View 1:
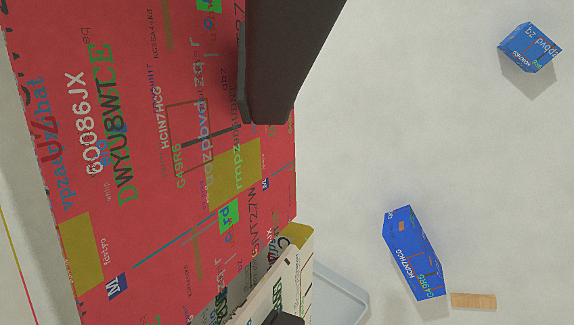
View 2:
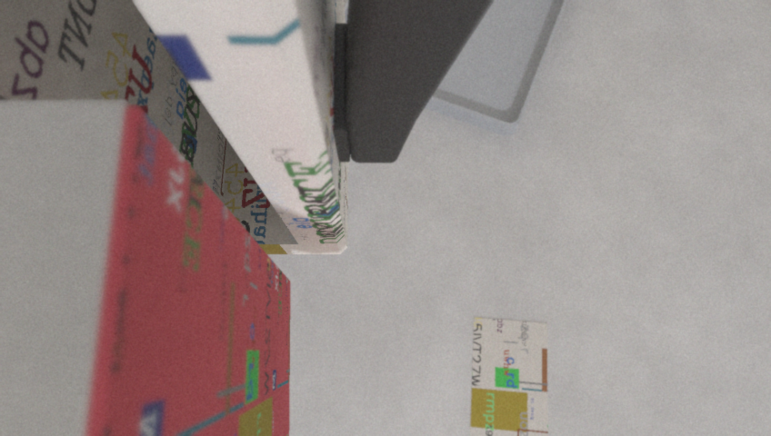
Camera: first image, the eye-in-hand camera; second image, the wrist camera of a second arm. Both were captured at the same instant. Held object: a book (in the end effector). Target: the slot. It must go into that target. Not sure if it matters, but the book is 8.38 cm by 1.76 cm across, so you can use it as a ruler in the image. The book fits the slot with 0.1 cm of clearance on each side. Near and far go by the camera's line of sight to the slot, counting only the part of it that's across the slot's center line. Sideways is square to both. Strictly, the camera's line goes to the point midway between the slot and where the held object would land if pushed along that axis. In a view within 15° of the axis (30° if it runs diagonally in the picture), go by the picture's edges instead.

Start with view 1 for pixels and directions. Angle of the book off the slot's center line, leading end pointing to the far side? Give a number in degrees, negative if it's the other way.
-1

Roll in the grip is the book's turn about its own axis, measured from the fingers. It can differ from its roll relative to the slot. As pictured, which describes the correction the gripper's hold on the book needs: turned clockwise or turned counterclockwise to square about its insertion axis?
It needs to be turned counterclockwise.

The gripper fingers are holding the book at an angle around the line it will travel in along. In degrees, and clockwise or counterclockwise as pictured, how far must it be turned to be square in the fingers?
28 degrees, counterclockwise

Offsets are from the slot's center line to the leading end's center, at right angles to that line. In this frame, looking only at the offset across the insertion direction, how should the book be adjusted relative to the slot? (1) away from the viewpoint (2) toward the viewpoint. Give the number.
2

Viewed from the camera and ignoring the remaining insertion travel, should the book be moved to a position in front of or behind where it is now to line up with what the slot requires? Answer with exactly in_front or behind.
in_front

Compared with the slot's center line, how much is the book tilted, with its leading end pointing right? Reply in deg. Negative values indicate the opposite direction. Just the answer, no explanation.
2

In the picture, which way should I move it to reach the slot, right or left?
left

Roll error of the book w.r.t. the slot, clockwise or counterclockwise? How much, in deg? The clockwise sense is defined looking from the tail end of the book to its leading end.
2° clockwise

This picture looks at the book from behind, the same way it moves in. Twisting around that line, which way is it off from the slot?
Clockwise.

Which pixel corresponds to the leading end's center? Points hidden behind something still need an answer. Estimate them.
[212, 270]

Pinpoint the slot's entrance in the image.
[208, 300]

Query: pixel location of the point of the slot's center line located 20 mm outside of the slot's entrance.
[204, 242]

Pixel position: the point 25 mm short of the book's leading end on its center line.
[203, 194]

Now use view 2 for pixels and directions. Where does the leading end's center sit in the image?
[200, 241]

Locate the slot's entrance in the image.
[194, 184]

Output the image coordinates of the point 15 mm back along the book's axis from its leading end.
[194, 340]

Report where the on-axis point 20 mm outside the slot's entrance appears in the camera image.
[179, 315]

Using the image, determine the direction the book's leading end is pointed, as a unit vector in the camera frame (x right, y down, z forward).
[-0.05, -0.96, 0.28]

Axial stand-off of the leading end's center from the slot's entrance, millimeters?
8.4 mm

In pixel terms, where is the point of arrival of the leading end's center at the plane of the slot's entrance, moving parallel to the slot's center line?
[205, 191]

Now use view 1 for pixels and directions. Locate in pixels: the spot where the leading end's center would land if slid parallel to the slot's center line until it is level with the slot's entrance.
[213, 292]

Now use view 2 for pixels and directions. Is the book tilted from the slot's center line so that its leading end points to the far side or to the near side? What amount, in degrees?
1° to the far side
